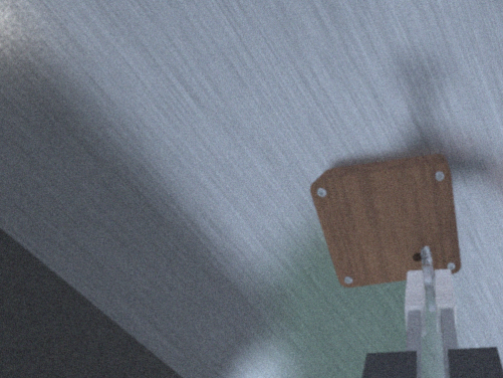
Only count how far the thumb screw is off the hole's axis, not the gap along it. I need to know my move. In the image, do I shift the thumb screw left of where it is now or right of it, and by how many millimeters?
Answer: Left of it, 4 mm

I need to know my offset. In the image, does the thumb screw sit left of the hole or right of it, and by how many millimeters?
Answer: Right of it, 4 mm

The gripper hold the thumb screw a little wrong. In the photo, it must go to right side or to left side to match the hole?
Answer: Left side

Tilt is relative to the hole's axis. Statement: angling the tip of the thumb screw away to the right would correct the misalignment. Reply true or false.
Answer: true

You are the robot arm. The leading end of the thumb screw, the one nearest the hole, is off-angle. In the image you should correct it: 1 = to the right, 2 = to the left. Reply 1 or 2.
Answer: 1

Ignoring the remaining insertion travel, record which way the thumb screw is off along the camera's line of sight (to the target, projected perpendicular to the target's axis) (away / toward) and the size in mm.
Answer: Toward, 4 mm

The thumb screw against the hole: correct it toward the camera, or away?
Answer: away

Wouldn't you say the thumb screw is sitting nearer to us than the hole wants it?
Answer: Yes
